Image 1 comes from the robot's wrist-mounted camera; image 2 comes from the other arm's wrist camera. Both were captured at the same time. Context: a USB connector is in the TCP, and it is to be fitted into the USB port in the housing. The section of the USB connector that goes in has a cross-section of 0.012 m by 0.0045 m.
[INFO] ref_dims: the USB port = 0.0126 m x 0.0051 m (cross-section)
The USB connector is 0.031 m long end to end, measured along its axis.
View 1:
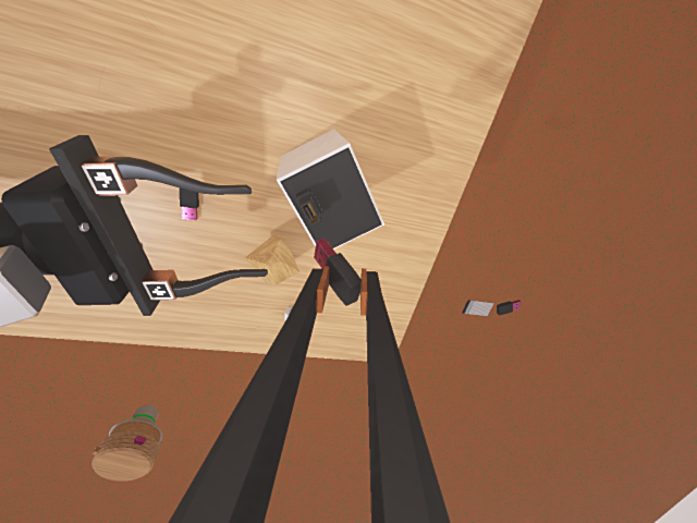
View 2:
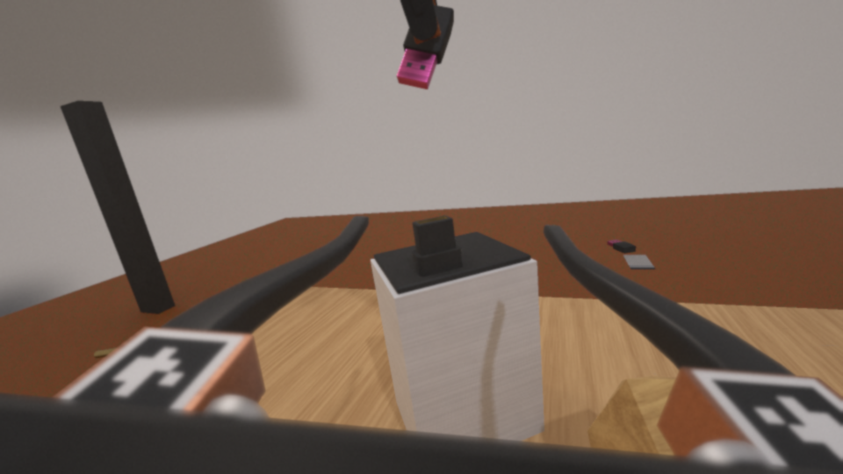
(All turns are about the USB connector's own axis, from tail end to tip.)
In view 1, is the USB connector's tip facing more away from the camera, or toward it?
away
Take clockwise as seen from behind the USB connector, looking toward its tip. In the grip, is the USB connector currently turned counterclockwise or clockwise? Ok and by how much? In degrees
clockwise, 12°
